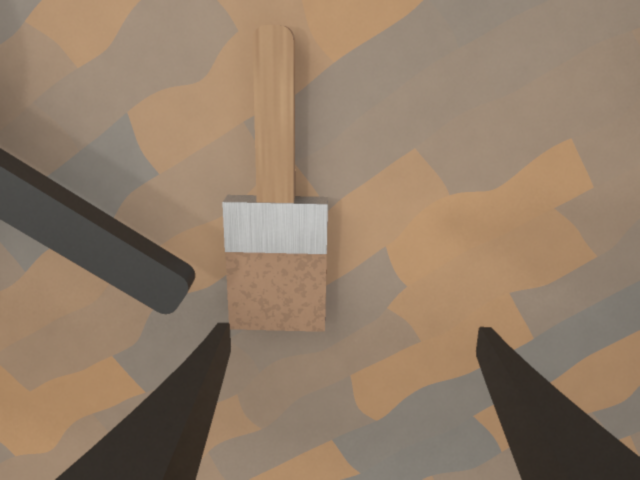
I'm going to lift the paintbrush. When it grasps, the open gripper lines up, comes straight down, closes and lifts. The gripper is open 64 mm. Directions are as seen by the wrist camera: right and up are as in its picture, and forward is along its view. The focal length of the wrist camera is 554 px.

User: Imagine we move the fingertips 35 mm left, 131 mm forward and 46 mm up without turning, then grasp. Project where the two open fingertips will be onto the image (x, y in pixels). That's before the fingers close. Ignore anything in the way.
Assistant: (203, 197) and (332, 198)

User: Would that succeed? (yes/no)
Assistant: yes

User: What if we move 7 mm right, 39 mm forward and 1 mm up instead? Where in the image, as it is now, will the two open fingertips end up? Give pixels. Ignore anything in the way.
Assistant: (270, 311) and (463, 314)

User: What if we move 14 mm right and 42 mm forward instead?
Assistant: (293, 313) and (484, 317)

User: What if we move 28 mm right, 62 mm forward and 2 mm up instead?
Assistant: (332, 300) and (505, 303)

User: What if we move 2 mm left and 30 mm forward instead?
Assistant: (238, 318) and (442, 322)

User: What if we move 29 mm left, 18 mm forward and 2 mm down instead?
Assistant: (141, 331) and (360, 335)

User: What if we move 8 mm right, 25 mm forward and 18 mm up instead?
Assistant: (268, 262) and (478, 265)

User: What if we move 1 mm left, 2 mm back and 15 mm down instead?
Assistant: (224, 397) and (474, 401)

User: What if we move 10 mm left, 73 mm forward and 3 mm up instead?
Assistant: (234, 296) and (397, 299)
